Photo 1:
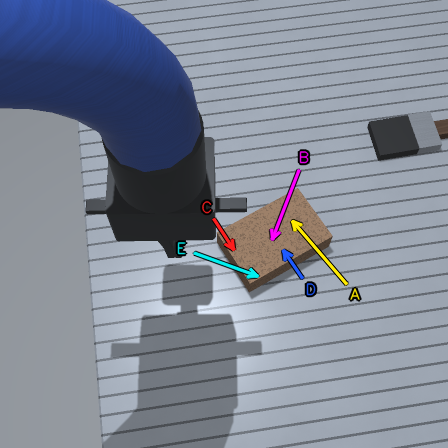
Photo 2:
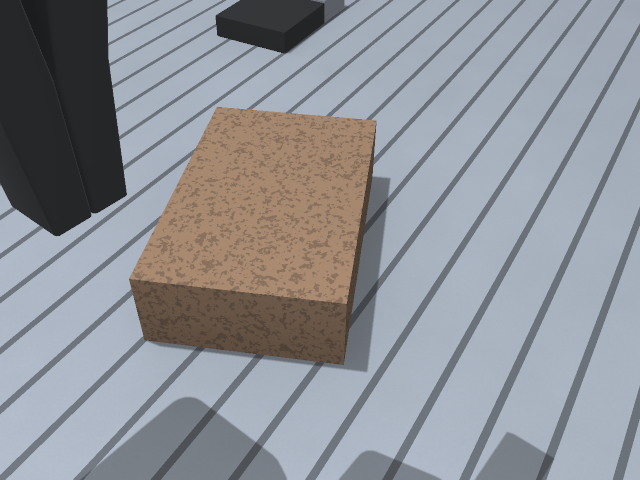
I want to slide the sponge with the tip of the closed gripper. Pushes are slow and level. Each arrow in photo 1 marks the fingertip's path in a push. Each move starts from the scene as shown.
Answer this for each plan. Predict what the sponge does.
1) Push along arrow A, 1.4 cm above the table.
It slides, and turns counterclockwise by about 35° (seen from above).
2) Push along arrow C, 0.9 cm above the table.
It slides, and turns counterclockwise by about 20° (seen from above).
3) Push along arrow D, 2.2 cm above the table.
It slides along with almost no turn.
